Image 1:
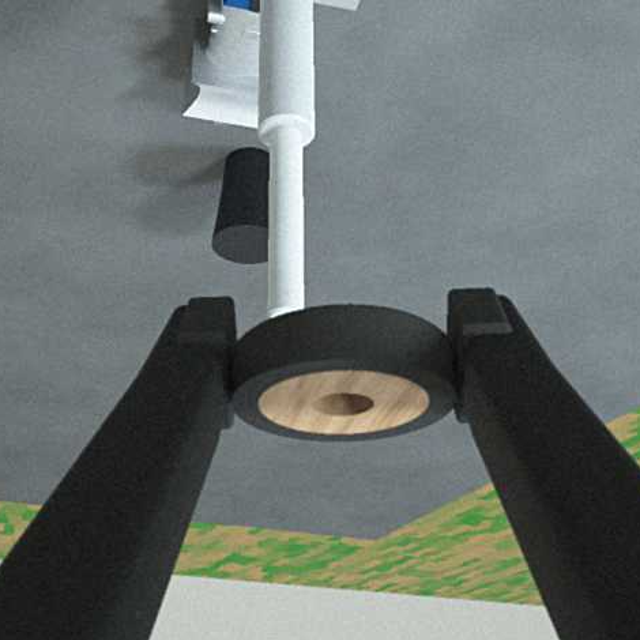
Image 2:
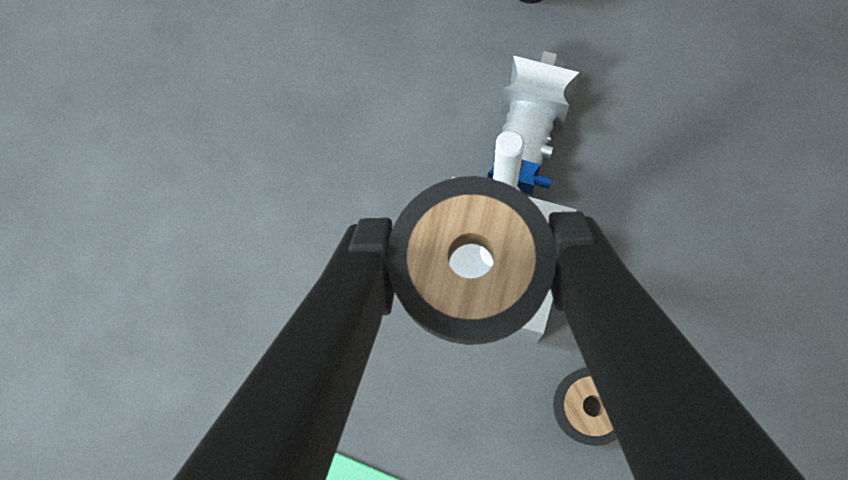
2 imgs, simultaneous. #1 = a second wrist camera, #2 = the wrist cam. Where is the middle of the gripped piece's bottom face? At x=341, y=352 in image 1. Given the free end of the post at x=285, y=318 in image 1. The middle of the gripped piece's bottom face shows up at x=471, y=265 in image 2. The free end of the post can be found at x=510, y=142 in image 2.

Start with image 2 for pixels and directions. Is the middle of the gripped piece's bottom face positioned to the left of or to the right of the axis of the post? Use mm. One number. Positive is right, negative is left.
-7.0
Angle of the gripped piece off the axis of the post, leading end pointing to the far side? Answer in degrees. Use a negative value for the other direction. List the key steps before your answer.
If it were straight, the gripped piece would be seen about 13° from end-on
It's seen about 13° from end-on
Its back end leans 13 - 13 = 0°
Answer: 0
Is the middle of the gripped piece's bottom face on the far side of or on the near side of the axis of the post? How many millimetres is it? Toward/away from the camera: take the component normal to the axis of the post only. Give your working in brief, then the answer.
Image 2: leading end at x=471, y=265, post at x=510, y=142
Image 1: leading end at x=341, y=352, post at x=285, y=318
Let g be the gap along the axis, d the offset away from image 2's camera, and s the offset to the right in image 2
s ≈ -7.0 mm
In image 2 it looks -27.4 mm out along the axis: 0.39 g + 0.92 d + 0.04 s = -27.4
In image 1 it looks 5.4 mm out along the axis: 0.89 g + 0.46 d - 0.02 s = 5.4
Solving: g = 27.1 mm, d = -41.0 mm
Answer: near side, 41.0 mm
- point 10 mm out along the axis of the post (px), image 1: x=285, y=361
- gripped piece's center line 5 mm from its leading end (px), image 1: x=342, y=381
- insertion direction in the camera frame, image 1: [0.01, -0.89, 0.45]
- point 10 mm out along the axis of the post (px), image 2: x=512, y=127
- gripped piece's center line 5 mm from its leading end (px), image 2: x=470, y=260
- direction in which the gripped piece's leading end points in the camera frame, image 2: [0.07, 0.26, 0.96]
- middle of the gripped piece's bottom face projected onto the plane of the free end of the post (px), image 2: x=471, y=288
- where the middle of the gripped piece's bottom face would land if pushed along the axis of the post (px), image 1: x=337, y=211
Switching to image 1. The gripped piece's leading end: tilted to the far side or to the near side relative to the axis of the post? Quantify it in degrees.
0 degrees
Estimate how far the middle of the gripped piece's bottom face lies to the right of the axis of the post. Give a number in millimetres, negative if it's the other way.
+10.2
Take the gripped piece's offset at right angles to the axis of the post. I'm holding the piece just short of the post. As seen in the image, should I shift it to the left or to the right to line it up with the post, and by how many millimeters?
To the left, 10.2 mm
